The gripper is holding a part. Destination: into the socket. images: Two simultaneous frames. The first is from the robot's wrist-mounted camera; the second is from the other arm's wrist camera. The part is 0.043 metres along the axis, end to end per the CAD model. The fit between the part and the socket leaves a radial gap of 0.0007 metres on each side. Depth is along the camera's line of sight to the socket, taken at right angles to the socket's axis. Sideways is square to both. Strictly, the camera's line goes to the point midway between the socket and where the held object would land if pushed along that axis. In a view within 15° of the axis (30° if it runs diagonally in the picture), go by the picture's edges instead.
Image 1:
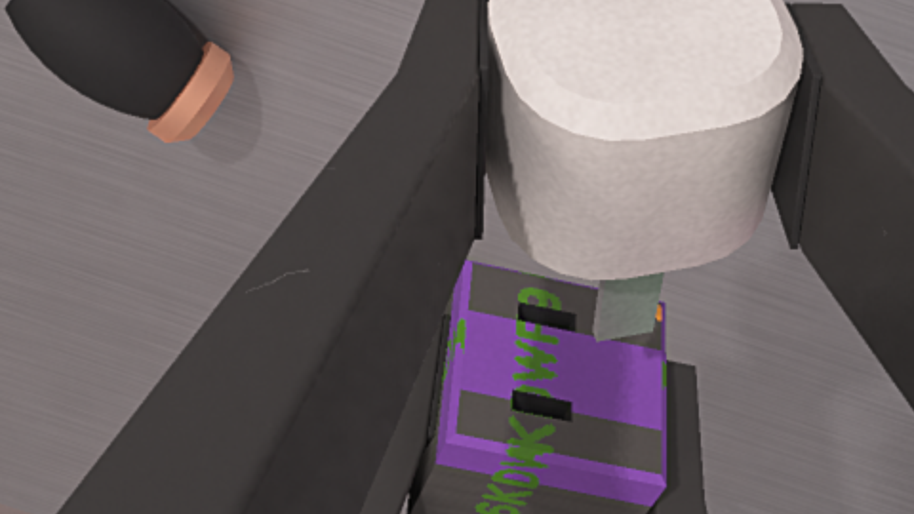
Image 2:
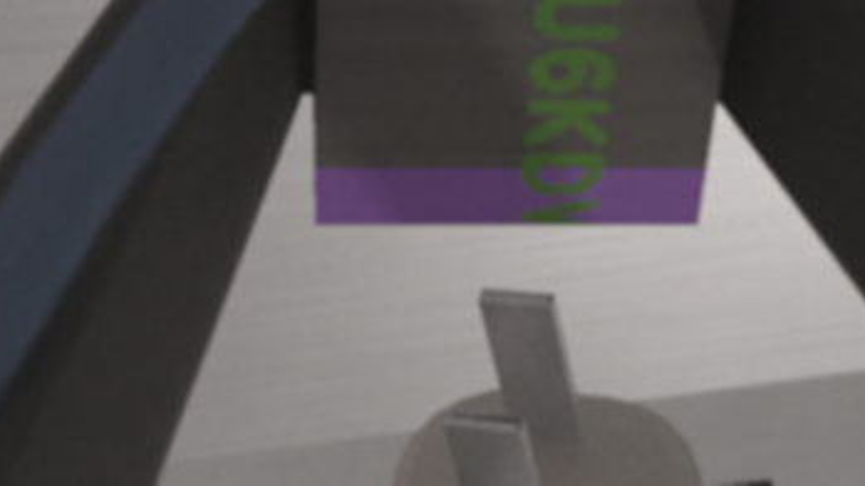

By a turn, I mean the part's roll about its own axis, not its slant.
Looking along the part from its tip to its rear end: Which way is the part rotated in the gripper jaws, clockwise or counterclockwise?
Clockwise
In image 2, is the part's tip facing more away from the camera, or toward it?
Toward
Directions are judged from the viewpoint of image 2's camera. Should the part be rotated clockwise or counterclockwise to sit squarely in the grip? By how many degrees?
14° counterclockwise
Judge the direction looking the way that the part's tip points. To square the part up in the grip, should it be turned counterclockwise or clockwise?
Clockwise
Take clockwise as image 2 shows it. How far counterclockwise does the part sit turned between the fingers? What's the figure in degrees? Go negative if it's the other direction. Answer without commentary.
-14
